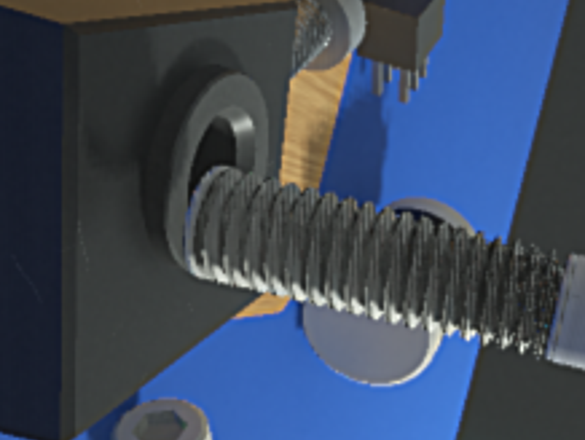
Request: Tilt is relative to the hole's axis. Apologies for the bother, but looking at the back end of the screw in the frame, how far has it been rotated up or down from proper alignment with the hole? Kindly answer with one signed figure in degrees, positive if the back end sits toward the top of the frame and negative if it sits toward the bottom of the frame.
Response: +1.6°
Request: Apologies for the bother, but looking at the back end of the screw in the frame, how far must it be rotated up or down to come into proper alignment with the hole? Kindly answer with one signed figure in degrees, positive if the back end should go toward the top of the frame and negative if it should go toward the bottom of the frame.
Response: -1.6°
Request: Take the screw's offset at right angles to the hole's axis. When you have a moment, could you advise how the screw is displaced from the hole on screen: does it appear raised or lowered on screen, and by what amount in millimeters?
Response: Lowered, 6.9 mm
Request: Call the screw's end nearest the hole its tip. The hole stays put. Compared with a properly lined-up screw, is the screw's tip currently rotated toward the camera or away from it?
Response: The tip is rotated 2.1° toward the camera.
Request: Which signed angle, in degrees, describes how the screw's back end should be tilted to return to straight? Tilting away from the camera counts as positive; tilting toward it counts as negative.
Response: -2.1°
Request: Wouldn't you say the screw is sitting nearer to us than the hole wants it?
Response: Yes
